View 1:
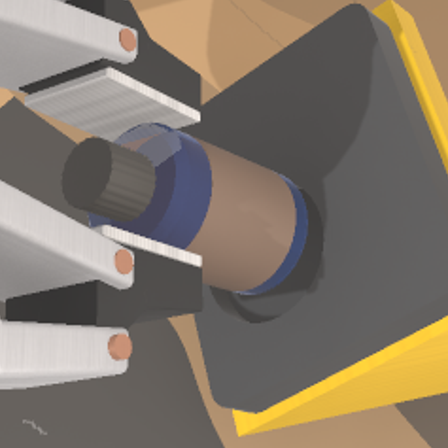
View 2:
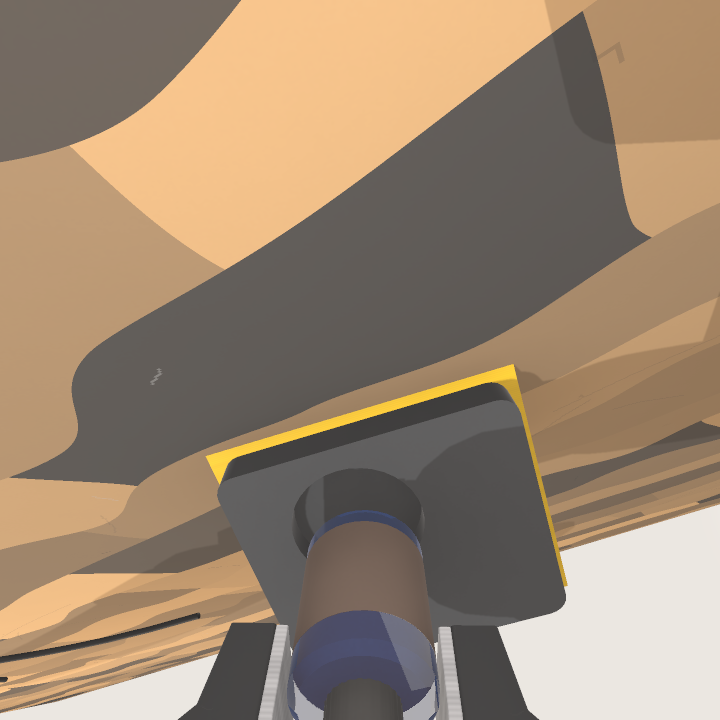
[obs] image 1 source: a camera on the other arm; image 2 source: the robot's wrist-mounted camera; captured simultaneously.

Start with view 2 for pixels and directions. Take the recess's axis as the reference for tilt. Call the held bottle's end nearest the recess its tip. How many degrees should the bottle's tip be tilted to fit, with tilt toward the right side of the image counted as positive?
-2°

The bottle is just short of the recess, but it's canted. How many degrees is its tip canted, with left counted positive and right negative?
-2°

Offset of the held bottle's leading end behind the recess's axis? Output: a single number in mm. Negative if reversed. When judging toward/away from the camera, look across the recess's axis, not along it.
4

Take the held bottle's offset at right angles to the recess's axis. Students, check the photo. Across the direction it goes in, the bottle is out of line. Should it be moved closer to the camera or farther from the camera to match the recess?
Closer

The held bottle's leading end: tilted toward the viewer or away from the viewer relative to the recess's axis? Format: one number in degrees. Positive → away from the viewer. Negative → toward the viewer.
1

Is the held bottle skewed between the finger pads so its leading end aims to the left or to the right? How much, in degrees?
Left, 1 degree
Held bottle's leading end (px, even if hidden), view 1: (262, 234)
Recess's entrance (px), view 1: (262, 250)
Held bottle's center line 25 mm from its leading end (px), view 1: (190, 209)
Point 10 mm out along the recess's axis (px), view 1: (236, 240)
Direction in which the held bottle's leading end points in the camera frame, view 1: [0.61, 0.27, 0.74]
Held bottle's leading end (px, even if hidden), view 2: (364, 553)
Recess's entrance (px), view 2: (358, 525)
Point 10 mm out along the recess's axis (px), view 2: (358, 550)
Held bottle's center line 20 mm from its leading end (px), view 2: (364, 612)
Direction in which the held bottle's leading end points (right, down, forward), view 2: [0.01, -0.34, 0.94]
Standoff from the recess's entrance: 6 mm
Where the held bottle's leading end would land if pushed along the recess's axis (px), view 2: (364, 538)
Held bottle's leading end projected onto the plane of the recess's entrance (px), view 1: (277, 240)
